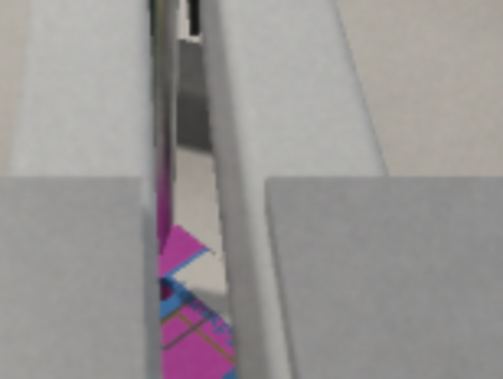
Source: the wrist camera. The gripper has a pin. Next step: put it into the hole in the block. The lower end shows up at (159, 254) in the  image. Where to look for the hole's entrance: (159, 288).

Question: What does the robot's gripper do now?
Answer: It's lined up and straight, so guide it straight in.
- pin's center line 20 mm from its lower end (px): (161, 131)
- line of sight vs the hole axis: 46 degrees
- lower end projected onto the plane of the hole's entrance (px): (159, 289)
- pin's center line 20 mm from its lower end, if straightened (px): (161, 131)
